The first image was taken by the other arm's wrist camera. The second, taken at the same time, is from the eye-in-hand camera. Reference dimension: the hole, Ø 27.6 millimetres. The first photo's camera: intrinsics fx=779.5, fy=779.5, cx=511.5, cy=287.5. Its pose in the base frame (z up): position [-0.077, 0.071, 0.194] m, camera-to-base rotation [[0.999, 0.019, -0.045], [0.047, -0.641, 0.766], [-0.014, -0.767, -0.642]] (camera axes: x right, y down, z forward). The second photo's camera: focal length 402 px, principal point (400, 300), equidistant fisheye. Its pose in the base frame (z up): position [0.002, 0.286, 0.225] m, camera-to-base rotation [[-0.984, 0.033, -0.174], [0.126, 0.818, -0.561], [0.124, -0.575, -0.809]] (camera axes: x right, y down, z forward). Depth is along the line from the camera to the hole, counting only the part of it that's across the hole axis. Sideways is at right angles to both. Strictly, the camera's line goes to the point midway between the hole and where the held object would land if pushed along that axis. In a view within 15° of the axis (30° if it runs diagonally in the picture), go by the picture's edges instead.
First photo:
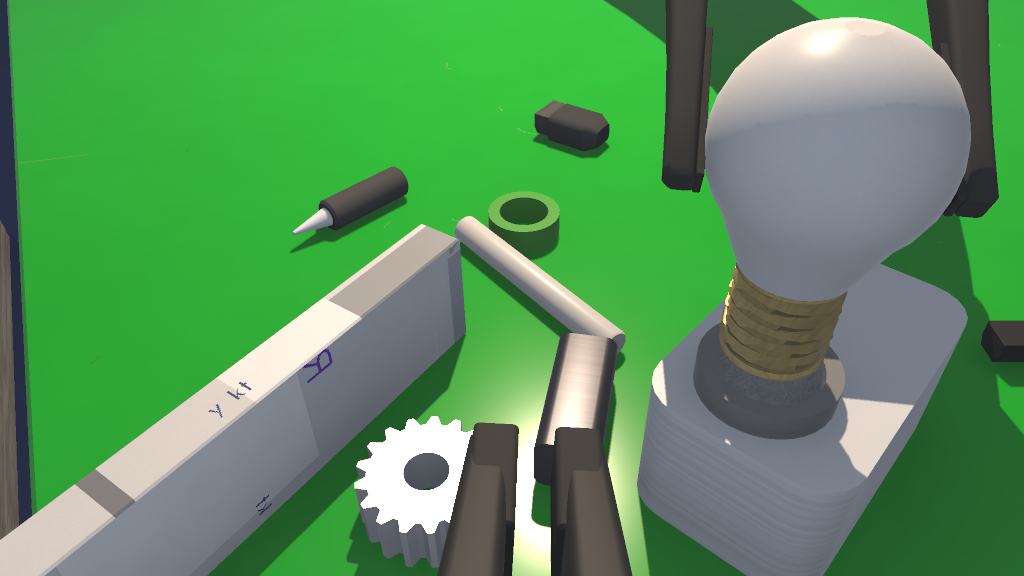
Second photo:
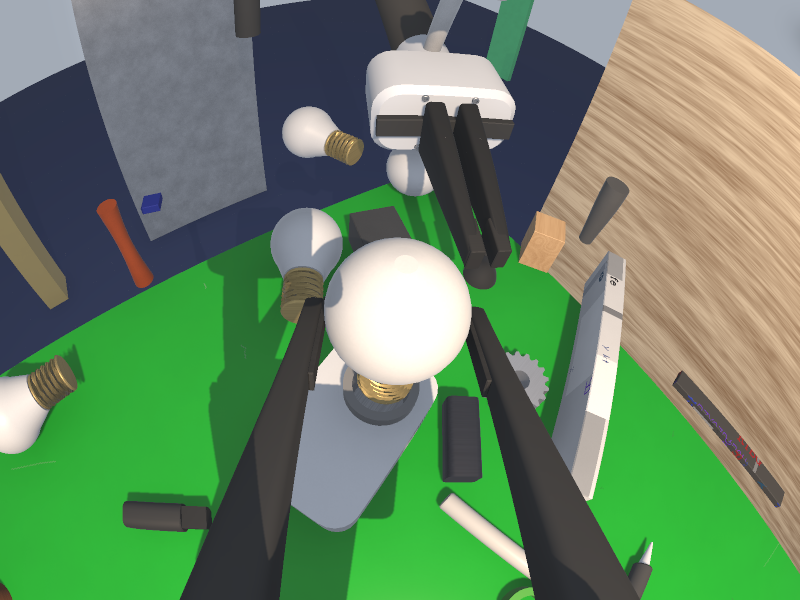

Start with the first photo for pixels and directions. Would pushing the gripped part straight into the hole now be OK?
Not yet. Move the gripped part 1.1 mm to the right. Then push it straight in.
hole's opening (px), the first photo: (769, 363)
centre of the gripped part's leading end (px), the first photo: (769, 345)
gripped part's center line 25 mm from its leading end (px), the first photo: (793, 267)
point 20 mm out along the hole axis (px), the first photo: (786, 304)
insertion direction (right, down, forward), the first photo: [0.01, 0.77, 0.64]
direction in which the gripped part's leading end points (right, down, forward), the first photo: [0.00, 0.77, 0.64]
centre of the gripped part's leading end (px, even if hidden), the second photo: (385, 379)
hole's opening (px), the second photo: (381, 384)
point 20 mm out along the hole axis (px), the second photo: (385, 365)
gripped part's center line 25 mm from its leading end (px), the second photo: (389, 354)
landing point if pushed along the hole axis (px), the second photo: (383, 384)
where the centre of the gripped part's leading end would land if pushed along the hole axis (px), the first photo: (764, 363)
